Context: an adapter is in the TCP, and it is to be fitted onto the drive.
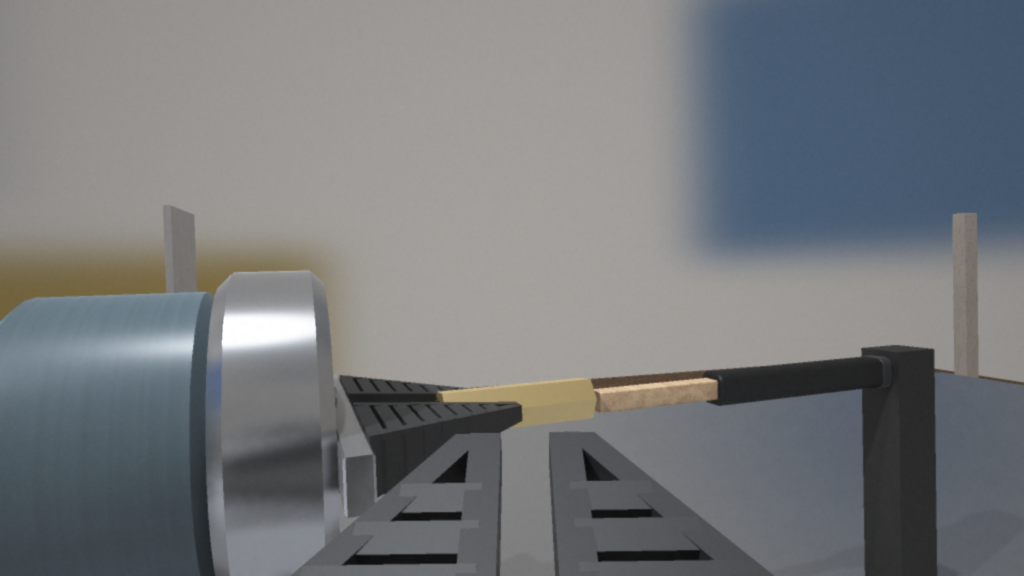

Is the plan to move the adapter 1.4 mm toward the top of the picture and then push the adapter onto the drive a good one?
No. That move goes the wrong way. Turn the adapter 5 degrees clockwise, as seen from its back end. Move the adapter 1.4 mm toward the bottom of the picture. Then slide it straight on.
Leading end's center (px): [587, 397]
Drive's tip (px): [595, 401]
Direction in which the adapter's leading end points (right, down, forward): [0.94, -0.04, 0.35]
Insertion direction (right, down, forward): [0.94, -0.03, 0.34]
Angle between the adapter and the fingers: 0 degrees

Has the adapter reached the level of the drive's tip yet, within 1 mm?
No
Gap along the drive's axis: 2.6 mm
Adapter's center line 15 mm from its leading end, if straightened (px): [542, 402]
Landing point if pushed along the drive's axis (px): [594, 396]
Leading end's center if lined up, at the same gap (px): [588, 402]
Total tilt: 1 degree
